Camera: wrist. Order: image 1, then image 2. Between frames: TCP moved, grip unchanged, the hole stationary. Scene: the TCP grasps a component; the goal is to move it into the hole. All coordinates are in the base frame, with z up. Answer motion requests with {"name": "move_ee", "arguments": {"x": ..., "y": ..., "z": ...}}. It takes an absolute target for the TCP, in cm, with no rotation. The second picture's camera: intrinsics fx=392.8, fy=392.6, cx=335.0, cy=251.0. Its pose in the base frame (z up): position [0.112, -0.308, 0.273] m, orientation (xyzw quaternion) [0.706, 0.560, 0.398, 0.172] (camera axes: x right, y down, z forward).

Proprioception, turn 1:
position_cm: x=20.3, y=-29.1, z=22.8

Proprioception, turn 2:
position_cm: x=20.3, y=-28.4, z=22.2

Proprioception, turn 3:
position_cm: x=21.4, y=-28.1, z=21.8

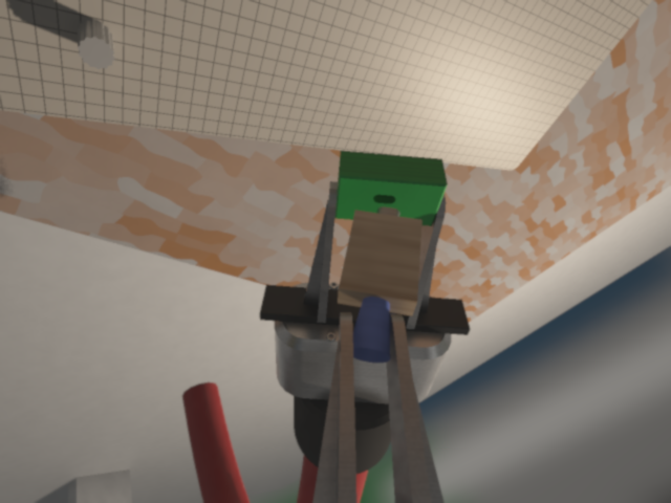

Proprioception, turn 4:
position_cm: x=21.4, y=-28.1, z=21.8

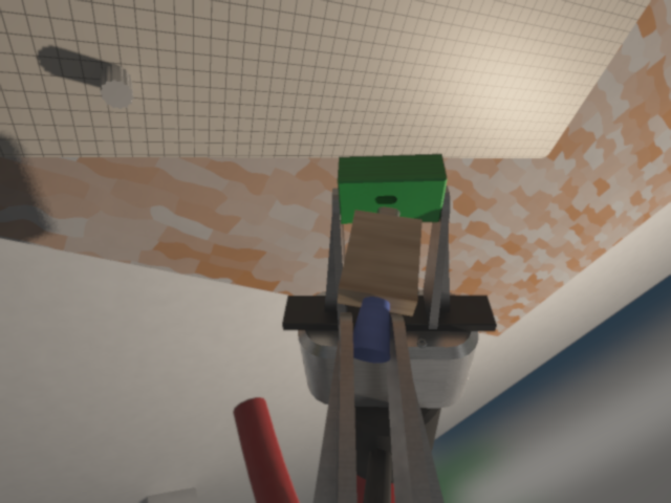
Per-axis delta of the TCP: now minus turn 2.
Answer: x=1.1, y=0.3, z=-0.4
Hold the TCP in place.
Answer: {"name": "move_ee", "arguments": {"x": 21.4, "y": -28.1, "z": 21.8}}
